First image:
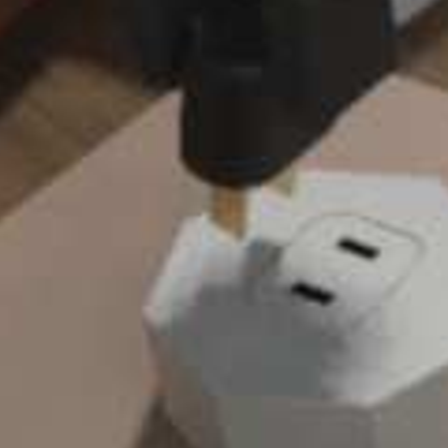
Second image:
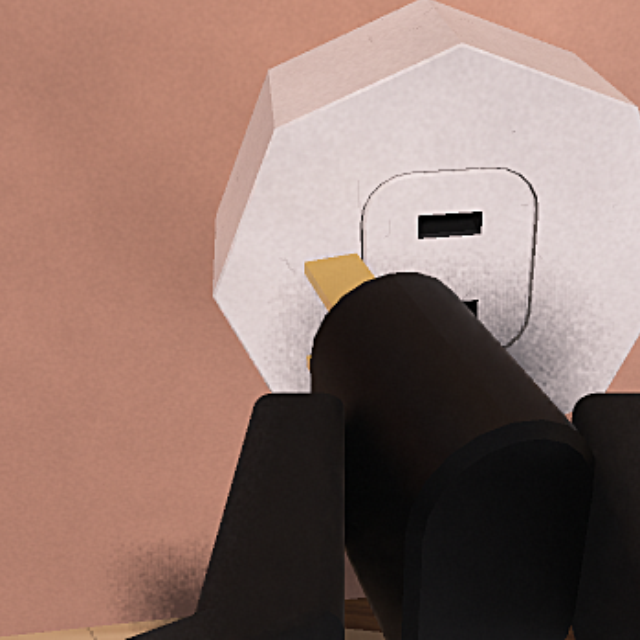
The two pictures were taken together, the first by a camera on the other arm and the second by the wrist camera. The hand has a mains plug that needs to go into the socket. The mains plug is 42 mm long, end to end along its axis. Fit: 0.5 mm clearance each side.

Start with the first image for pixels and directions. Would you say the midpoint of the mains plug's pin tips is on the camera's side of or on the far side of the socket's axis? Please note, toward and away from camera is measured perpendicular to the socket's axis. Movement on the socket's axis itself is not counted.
far side
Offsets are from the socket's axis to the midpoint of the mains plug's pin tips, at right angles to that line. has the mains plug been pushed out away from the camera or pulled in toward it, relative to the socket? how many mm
pushed out away from the camera, 10 mm
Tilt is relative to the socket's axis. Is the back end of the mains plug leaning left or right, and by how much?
Right, 10.1°
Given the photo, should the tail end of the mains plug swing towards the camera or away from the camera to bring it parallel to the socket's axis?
away
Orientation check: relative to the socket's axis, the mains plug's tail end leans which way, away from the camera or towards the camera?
towards
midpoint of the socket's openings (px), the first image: [335, 270]
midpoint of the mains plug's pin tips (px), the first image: [252, 209]
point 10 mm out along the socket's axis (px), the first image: [329, 224]
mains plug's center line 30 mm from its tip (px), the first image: [266, 74]
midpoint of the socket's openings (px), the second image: [448, 270]
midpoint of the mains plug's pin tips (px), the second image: [330, 309]
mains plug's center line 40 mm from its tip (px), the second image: [491, 562]
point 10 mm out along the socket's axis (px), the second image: [466, 313]
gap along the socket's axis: 0.007 m
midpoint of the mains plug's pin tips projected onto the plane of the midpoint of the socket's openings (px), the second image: [325, 279]
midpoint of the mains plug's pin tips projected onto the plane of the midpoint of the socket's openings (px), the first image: [257, 241]
